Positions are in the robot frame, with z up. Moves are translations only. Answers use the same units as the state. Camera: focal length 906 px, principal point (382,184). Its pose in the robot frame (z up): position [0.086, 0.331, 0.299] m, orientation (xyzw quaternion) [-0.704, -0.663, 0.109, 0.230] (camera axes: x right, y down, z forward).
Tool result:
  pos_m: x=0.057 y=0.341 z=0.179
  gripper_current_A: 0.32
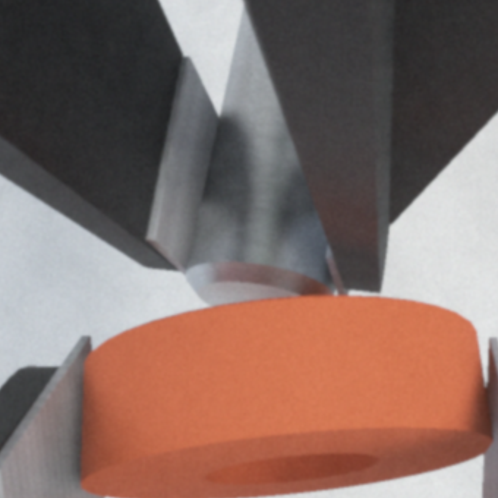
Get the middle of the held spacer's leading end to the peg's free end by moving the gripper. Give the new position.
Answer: x=0.049 y=0.338 z=0.179
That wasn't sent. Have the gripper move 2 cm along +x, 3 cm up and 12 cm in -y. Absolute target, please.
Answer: x=0.077 y=0.221 z=0.209
